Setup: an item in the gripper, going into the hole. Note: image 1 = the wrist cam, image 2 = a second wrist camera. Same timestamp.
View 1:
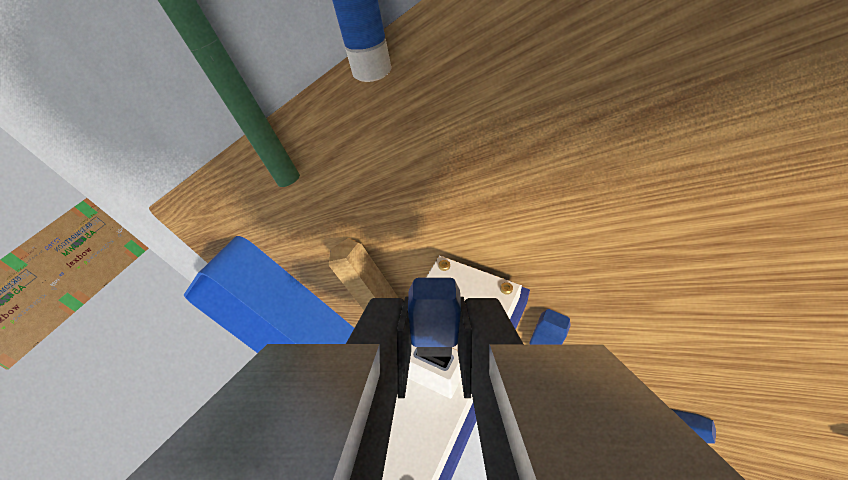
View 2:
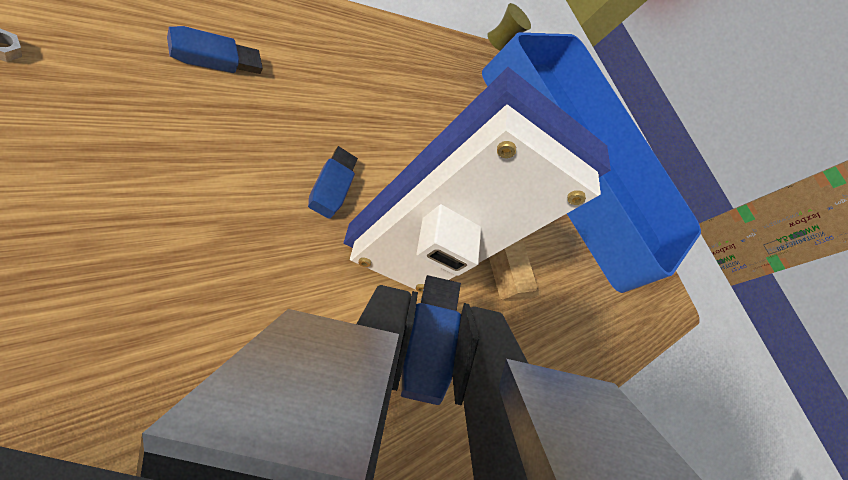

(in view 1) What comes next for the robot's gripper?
Tilt the item's back end 2.6° left, pivoting on its tip. Roll it 26.8° clockwise, as seen from its back end. Shift the item 1 mm left and 3 mm away from the camera. Then guide it straight in.
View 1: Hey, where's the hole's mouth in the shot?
(433, 355)
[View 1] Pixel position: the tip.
(434, 350)
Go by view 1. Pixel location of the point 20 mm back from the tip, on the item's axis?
(434, 322)
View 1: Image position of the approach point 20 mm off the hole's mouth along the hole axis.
(430, 329)
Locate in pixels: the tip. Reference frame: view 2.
(442, 281)
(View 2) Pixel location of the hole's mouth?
(447, 260)
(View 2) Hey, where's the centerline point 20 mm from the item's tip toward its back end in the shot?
(432, 335)
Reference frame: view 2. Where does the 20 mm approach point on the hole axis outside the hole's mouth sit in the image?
(440, 310)
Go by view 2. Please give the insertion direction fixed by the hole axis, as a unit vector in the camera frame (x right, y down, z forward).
[0.13, -0.82, 0.56]
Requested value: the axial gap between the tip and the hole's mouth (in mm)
11
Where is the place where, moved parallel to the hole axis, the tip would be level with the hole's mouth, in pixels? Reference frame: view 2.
(446, 255)
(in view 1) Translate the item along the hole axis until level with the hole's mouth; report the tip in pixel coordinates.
(435, 363)
